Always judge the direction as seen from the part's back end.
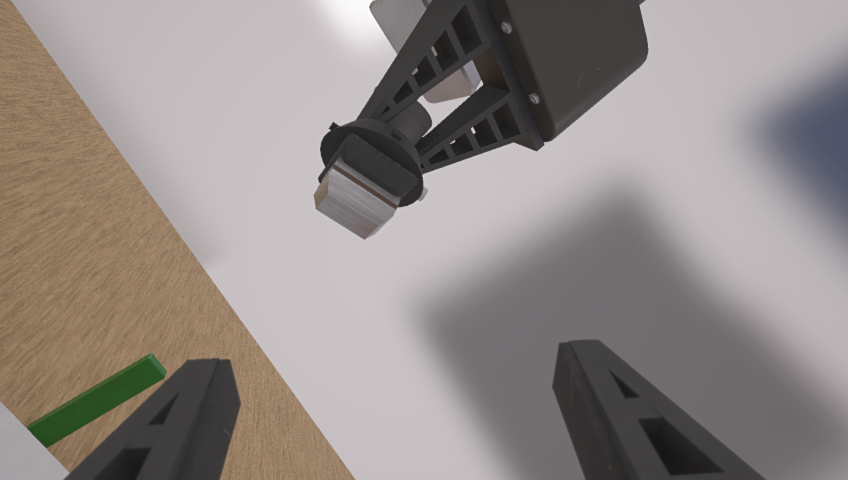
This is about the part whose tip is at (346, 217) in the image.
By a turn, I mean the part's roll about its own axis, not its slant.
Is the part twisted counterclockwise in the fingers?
No
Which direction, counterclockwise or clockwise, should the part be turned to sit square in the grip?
Counterclockwise
